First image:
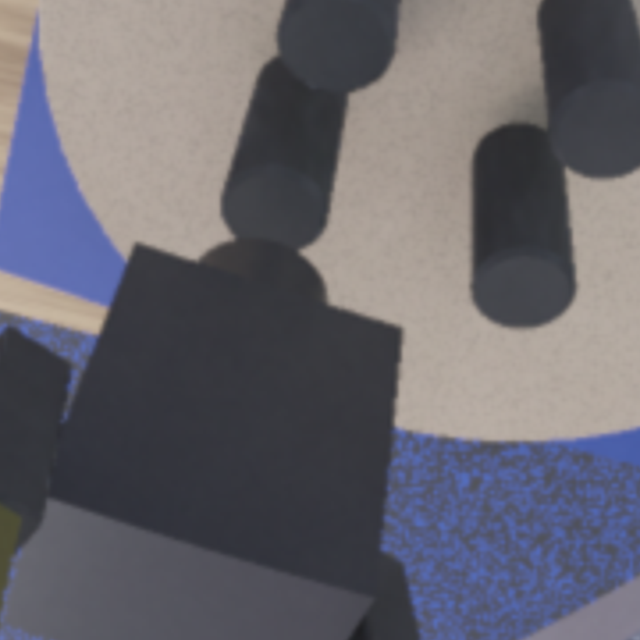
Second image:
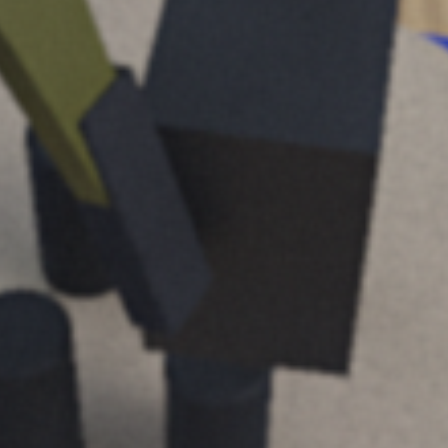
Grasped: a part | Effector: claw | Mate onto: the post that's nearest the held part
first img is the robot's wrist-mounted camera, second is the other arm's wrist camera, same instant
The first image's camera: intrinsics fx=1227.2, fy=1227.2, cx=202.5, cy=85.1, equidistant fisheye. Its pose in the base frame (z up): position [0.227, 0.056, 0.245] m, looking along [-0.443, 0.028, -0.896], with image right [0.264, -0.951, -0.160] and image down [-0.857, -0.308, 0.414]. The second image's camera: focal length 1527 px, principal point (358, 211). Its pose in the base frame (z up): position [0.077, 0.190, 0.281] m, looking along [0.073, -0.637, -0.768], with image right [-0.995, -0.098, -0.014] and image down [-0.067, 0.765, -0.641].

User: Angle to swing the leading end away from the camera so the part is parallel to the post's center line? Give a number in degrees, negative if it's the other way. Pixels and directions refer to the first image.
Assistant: 0
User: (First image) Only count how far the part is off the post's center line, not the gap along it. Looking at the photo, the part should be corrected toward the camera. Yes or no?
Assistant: Yes
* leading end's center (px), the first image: (258, 293)
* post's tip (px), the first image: (273, 214)
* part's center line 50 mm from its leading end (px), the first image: (200, 520)
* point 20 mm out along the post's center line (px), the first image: (255, 287)
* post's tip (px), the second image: (219, 355)
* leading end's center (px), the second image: (261, 309)
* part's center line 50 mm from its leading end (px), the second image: (274, 103)
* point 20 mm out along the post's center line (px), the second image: (221, 286)
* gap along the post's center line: 13.3 mm
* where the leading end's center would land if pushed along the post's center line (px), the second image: (258, 353)
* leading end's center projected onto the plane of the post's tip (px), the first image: (269, 245)
